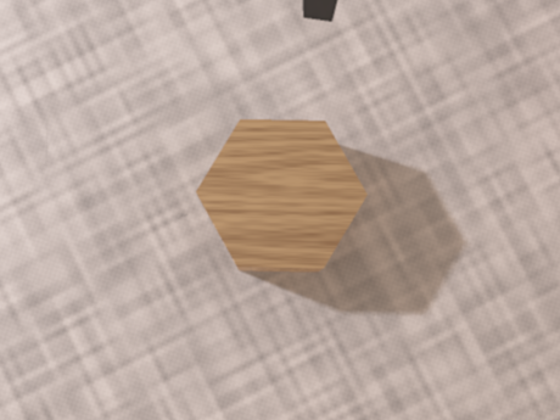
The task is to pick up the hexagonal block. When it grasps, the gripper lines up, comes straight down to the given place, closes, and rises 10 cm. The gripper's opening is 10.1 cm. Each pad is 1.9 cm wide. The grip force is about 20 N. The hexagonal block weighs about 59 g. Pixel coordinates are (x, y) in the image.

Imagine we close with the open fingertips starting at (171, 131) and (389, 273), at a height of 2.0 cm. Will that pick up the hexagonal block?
Yes
